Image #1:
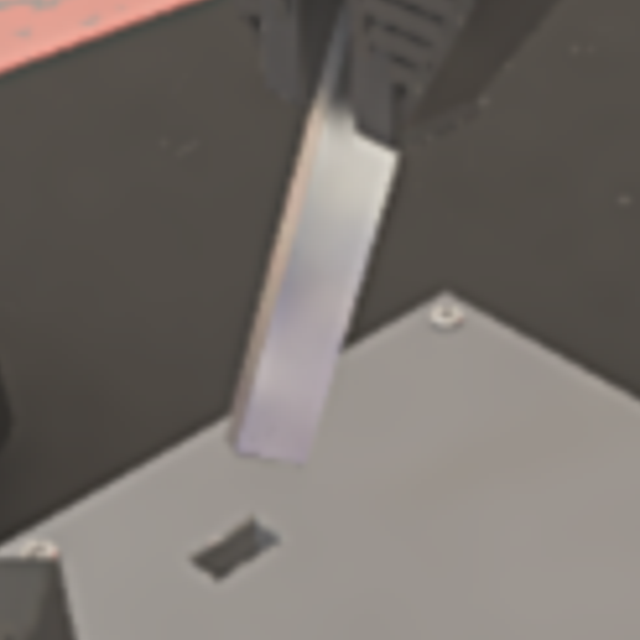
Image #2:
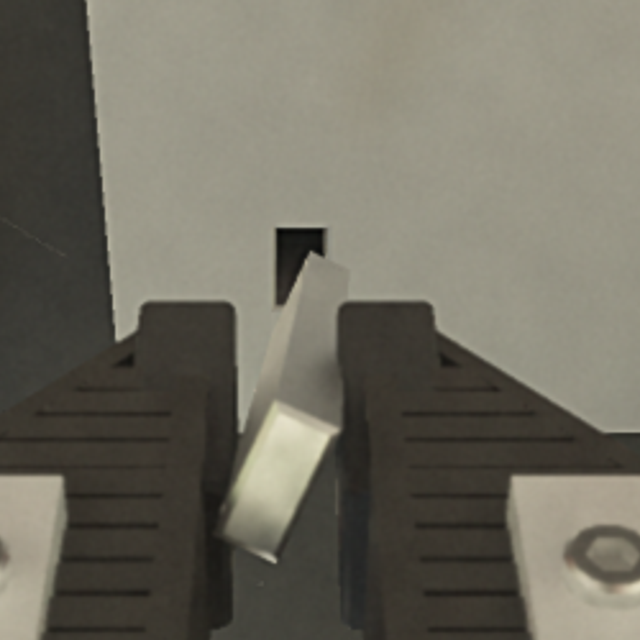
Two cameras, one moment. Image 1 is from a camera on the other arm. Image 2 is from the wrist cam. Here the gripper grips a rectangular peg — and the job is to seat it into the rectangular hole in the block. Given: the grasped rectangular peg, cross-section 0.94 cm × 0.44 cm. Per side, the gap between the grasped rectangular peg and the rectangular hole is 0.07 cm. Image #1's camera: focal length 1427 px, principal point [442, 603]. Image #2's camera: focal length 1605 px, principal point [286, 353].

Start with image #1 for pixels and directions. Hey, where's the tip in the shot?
[264, 455]

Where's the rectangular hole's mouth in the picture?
[235, 547]

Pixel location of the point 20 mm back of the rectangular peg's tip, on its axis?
[308, 300]

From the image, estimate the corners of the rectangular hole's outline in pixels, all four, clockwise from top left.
[188, 557], [253, 516], [282, 537], [217, 579]

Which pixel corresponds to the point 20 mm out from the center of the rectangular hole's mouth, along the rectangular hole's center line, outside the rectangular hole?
[219, 424]

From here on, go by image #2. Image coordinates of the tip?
[310, 300]

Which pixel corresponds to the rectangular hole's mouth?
[301, 269]

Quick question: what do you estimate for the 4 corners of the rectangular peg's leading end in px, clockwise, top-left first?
[312, 257], [342, 271], [308, 343], [278, 330]

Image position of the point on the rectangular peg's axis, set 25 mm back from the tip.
[301, 347]

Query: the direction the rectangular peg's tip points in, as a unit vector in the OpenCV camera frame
[0.05, -0.20, 0.98]

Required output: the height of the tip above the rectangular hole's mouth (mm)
12.7

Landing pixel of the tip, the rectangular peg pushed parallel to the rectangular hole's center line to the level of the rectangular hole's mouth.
[309, 229]

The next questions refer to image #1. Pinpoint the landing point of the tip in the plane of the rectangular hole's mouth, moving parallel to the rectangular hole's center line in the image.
[272, 530]

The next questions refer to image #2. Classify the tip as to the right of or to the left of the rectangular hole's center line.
right

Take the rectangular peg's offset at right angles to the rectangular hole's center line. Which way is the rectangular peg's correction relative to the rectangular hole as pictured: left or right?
Left

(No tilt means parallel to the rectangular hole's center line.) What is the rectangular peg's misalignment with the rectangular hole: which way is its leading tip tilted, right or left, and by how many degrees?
Right, 2 degrees

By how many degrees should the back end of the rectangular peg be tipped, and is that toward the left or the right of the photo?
2°, toward the right.

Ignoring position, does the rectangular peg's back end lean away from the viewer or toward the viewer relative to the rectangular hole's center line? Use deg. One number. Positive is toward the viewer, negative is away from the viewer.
28

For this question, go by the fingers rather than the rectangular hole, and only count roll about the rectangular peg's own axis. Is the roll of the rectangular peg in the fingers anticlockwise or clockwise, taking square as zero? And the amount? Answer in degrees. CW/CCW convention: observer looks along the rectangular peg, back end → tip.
24 deg clockwise

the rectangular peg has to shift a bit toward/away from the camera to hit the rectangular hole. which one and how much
away, 5.4 mm

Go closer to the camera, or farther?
Farther.

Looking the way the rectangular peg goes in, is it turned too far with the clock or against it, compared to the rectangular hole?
With it

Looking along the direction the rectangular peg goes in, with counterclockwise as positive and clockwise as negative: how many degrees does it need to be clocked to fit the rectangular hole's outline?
24°
